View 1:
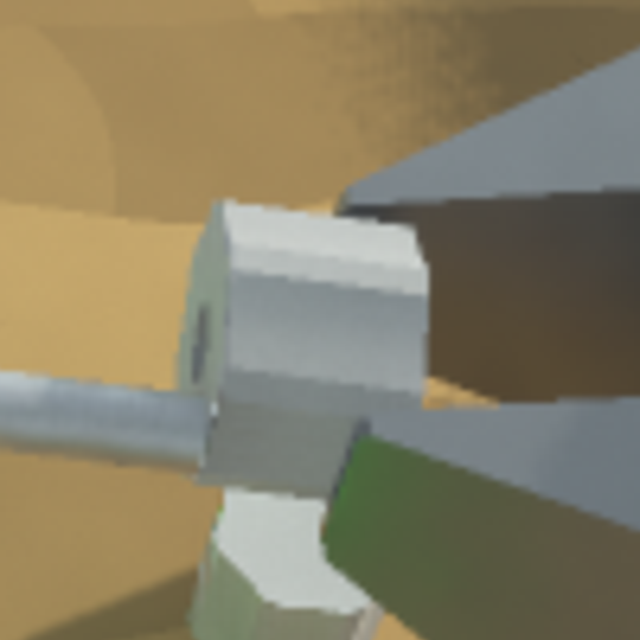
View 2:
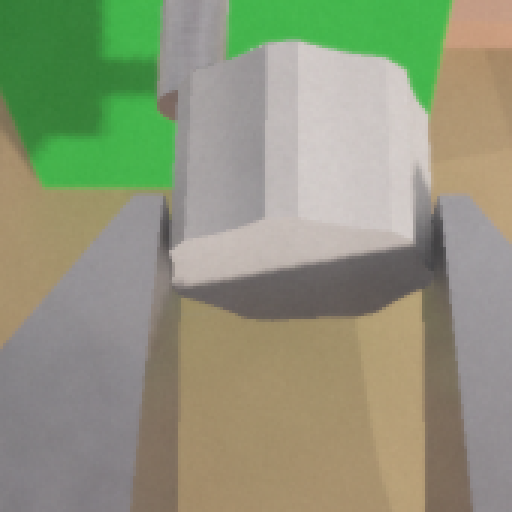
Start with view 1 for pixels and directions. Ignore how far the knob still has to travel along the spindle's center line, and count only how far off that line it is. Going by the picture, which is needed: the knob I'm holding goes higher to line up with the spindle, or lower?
lower
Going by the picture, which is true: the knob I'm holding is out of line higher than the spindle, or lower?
higher
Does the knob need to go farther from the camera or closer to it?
Closer to the camera, by 7 mm.
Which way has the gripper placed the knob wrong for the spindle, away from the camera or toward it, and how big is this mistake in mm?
Away from the camera, 7 mm.
